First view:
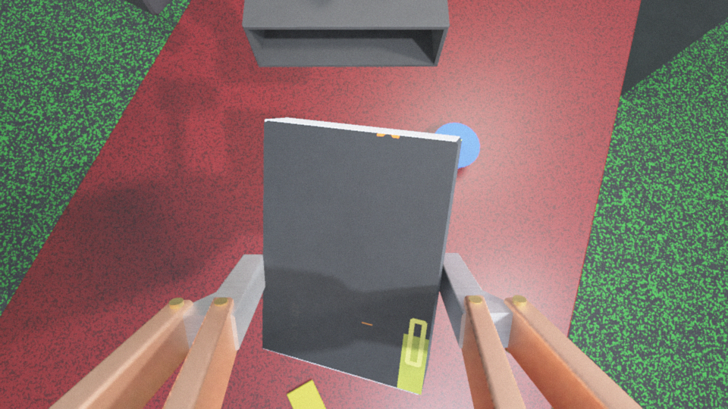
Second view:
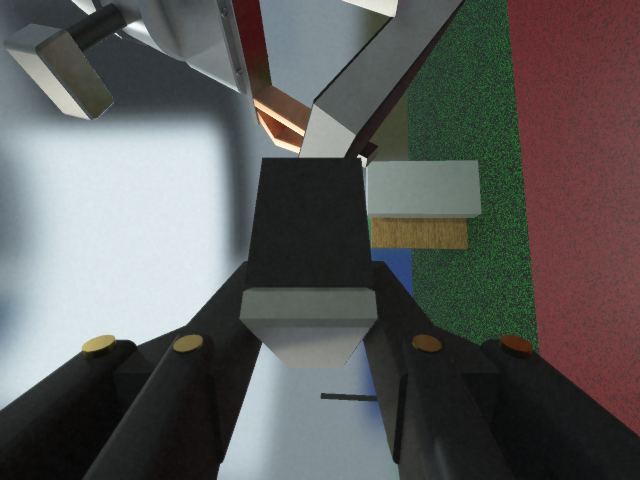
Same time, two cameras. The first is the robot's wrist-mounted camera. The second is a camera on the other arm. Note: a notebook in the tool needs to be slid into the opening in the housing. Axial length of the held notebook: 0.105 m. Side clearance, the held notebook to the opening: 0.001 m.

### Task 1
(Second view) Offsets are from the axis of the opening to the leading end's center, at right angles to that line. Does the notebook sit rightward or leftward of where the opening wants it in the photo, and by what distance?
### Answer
Leftward, 0.9 mm
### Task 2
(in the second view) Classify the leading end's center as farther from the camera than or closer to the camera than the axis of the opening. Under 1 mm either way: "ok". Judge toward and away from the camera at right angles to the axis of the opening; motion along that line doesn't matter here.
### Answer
farther
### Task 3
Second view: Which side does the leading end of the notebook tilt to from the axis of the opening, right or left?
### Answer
left
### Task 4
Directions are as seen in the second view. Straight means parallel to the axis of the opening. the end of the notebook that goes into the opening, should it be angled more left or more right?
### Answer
right
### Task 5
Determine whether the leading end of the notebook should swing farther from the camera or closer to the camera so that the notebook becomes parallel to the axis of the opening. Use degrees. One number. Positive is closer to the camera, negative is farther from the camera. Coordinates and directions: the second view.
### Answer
7
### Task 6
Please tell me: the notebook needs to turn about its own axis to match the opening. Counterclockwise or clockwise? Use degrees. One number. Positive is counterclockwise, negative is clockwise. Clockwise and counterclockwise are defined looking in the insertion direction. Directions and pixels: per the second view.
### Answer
-17
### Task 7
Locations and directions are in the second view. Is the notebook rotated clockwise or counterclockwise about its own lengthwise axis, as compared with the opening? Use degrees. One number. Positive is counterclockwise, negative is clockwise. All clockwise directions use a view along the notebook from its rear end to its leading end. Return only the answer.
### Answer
17
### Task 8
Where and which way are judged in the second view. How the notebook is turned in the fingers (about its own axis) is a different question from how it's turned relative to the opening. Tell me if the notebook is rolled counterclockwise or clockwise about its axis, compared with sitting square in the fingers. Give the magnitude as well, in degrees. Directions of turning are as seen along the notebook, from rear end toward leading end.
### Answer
counterclockwise, 18 degrees
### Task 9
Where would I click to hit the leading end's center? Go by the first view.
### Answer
[362, 128]
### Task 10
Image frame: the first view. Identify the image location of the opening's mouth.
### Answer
[347, 48]
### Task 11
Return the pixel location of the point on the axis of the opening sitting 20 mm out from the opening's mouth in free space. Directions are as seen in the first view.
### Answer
[347, 90]
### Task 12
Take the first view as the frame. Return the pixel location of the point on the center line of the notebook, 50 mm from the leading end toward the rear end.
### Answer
[353, 247]
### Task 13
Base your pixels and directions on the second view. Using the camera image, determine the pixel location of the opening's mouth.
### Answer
[314, 235]
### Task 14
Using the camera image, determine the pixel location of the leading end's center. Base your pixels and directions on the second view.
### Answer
[313, 172]
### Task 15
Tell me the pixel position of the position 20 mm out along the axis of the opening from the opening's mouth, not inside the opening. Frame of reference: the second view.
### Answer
[314, 194]
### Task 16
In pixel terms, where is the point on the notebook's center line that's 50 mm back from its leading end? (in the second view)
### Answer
[366, 107]
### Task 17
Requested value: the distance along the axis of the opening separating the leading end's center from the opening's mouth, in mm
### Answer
37.5 mm
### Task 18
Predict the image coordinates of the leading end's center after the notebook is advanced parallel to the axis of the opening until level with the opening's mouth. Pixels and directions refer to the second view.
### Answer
[312, 243]
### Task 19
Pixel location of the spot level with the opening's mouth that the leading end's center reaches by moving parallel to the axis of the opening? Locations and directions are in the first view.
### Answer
[361, 46]
